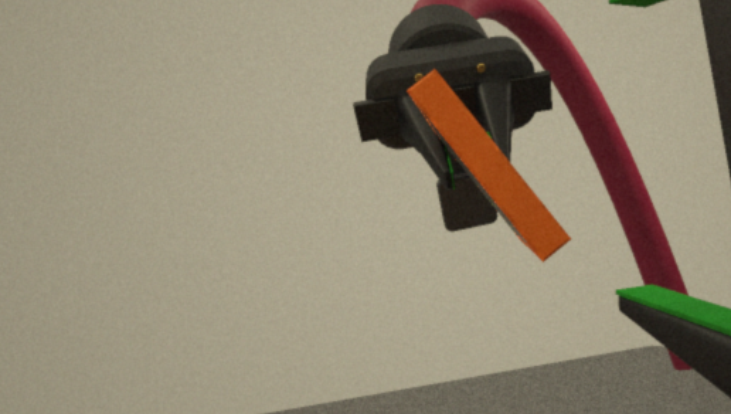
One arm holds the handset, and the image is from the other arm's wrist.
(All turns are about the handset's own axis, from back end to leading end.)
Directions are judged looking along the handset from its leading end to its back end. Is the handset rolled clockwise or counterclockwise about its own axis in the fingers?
counterclockwise
